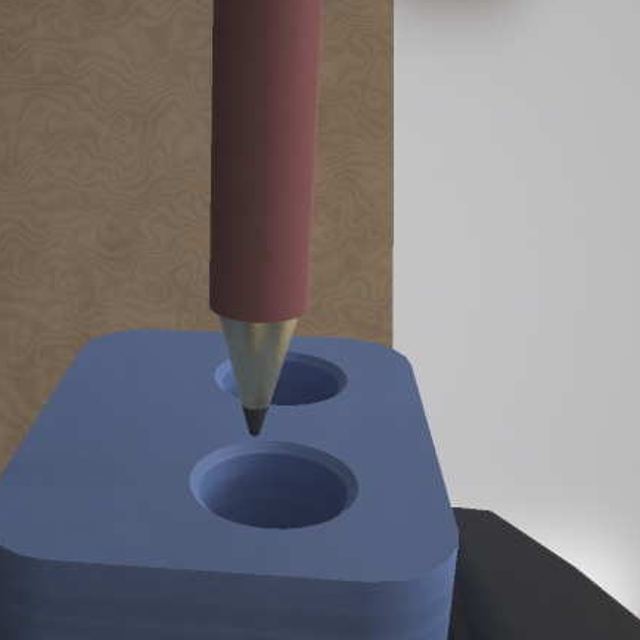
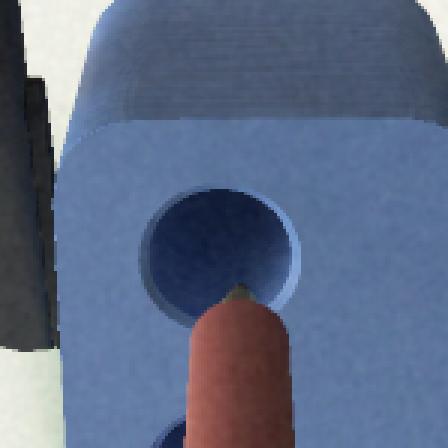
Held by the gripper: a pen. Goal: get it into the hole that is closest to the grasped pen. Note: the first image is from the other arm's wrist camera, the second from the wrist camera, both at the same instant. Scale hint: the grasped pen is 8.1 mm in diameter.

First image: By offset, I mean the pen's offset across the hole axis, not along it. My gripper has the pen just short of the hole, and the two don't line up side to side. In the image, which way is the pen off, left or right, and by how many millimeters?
Left, 1.8 mm
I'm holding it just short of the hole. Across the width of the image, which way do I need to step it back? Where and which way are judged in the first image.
To the right.
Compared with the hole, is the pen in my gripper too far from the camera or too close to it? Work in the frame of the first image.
It's too far from the camera.
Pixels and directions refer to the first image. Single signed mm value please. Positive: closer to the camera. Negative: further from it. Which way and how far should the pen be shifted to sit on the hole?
0.8
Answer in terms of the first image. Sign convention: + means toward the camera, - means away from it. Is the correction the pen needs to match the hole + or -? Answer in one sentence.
The correction is +.
